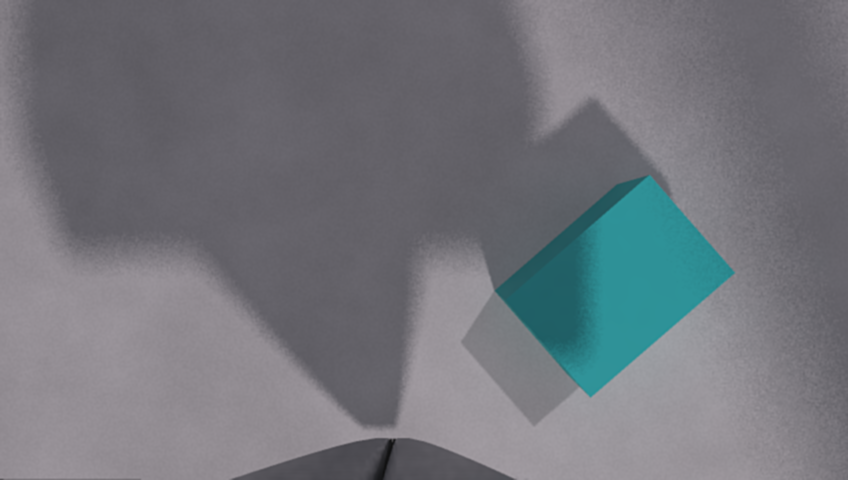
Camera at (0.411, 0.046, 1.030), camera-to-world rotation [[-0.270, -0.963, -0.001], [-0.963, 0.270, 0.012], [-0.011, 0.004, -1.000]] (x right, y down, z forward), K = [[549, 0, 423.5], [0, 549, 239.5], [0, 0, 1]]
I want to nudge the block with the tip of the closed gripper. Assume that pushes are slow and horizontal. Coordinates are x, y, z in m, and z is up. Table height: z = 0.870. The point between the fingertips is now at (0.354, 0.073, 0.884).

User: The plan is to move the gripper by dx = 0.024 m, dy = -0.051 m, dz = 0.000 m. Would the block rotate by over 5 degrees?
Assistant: No.

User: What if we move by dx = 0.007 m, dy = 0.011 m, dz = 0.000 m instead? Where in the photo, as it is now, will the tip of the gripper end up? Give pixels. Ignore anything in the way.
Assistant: (344, 456)
